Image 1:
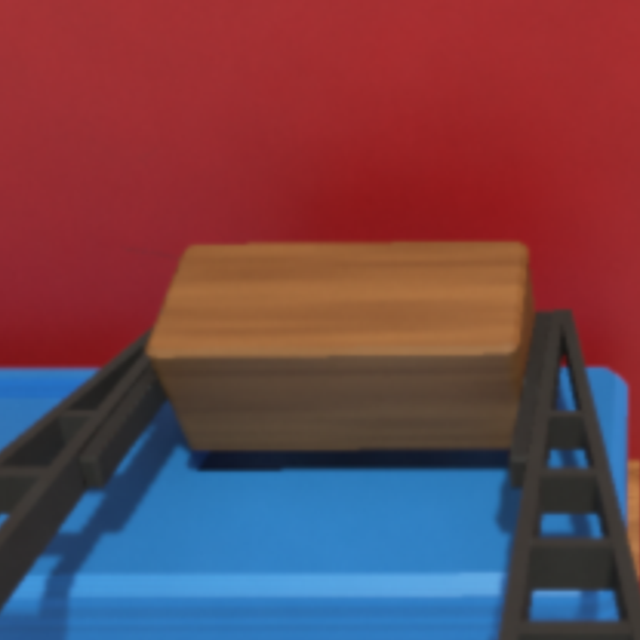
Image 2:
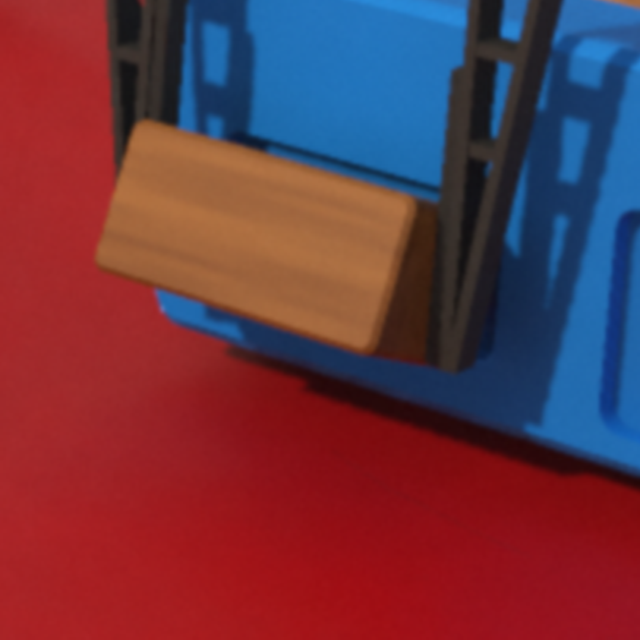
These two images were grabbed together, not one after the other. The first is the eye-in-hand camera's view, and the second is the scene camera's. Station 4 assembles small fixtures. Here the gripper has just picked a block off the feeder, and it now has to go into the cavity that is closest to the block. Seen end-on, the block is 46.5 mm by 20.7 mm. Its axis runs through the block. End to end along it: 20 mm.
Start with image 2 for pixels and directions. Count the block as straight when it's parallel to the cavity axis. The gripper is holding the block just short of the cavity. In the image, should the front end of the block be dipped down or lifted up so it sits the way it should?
up
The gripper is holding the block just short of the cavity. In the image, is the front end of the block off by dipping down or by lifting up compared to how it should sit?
down
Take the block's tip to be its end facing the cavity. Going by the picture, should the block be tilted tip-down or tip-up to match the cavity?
tip-up
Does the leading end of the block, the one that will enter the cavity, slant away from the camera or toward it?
away
